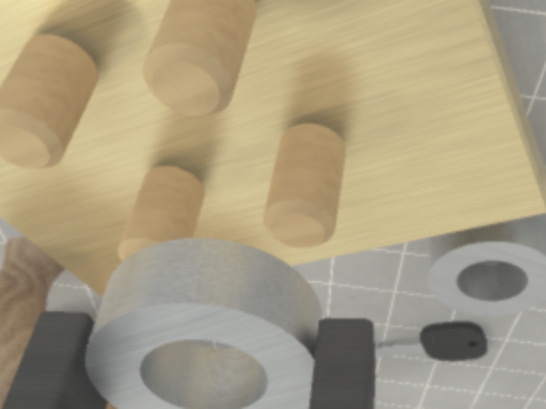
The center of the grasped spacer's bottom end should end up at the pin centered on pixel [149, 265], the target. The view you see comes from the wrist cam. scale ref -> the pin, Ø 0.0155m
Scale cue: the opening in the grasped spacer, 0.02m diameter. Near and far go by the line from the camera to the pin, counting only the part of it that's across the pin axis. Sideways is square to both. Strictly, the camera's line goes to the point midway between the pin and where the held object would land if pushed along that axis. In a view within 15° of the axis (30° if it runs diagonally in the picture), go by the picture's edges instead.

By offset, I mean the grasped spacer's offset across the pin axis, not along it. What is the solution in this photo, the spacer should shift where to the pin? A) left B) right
A

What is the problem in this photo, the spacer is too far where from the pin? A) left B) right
B

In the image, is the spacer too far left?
No

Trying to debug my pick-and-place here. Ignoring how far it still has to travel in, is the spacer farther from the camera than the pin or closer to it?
Closer

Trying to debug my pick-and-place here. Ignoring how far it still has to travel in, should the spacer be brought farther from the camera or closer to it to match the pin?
Farther

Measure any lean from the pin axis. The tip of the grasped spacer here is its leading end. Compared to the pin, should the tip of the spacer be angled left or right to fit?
Right.

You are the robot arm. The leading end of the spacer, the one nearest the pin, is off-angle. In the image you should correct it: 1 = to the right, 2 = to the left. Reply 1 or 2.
1

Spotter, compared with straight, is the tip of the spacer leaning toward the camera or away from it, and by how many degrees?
Away from the camera, 8.9°

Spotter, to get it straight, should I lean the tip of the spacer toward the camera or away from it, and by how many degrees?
Toward the camera, 8.9°
